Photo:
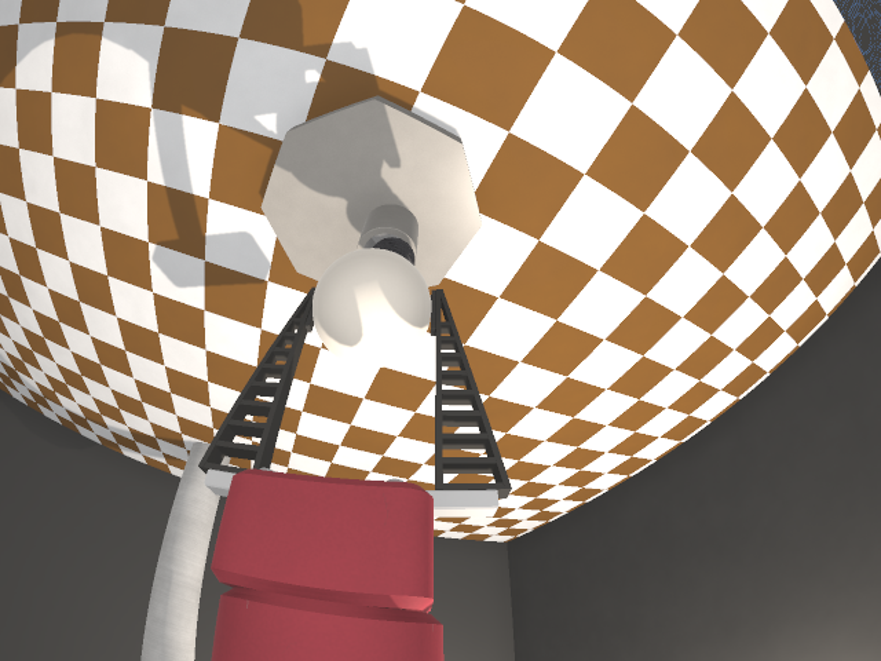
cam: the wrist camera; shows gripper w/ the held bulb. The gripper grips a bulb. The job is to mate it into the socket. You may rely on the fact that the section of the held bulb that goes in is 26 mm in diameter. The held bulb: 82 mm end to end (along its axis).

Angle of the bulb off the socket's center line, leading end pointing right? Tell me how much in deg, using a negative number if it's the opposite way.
5.8
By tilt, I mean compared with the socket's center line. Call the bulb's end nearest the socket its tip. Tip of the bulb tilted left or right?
Right
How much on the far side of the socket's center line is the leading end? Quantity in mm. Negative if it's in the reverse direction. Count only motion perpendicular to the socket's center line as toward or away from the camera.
-1.9
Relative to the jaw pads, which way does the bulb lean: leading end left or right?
right
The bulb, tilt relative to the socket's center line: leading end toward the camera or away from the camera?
away
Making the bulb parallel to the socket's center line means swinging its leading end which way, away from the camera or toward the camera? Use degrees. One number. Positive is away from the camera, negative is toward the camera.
-10.4
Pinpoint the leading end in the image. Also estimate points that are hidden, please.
(393,258)
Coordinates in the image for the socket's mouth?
(386,253)
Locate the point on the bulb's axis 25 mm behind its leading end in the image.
(385,276)
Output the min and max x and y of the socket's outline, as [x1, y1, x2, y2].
[363, 233, 409, 272]
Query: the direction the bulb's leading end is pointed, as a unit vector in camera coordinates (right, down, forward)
[0.05, -0.54, 0.84]
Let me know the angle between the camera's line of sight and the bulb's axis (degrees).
24.0°
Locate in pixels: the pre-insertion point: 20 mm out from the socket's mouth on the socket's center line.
(382,273)
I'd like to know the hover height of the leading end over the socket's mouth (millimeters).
6.2 mm
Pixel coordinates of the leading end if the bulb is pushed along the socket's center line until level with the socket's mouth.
(394,252)
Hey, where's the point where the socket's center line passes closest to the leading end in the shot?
(385,259)
